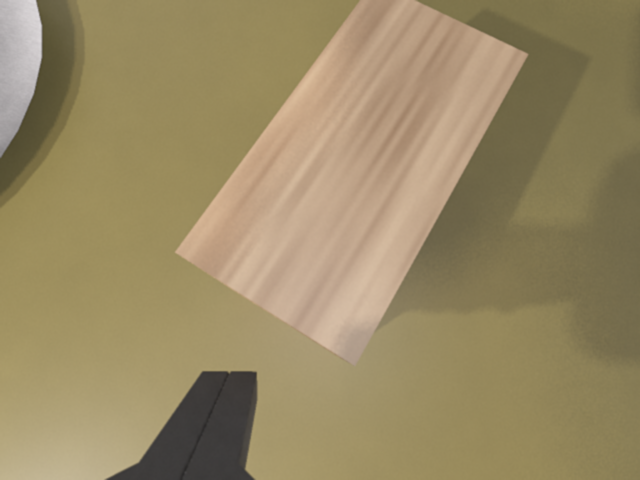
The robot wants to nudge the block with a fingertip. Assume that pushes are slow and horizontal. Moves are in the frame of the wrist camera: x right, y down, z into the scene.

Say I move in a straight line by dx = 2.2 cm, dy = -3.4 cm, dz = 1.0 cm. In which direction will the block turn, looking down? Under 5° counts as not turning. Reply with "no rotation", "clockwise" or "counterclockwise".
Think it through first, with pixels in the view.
The push goes from (229, 385) to (305, 265).
In the view, it goes mostly up.
The center of mass is at (354, 193). Projected to the push's height, it's at (357, 180).
The push's line passes through the center of mass.
Pushing up, through the center of mass, slides it with almost no turn.
Answer: no rotation
